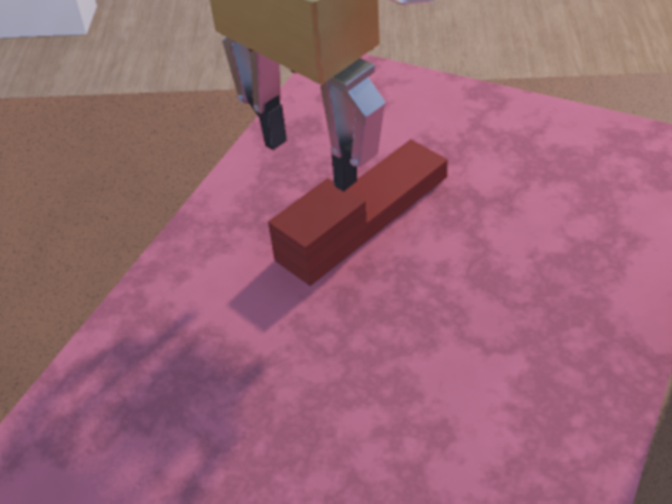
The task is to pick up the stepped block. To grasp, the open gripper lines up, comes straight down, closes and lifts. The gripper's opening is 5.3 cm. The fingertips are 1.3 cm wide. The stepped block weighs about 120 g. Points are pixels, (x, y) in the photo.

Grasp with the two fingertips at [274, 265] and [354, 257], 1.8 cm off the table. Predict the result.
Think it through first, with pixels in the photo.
Way in: clear.
The fingers overlap it by 2.0 cm from their tips.
They meet a corner or a slope.
That's too steep for friction to hold.
Answer: It slips out as the fingers close.
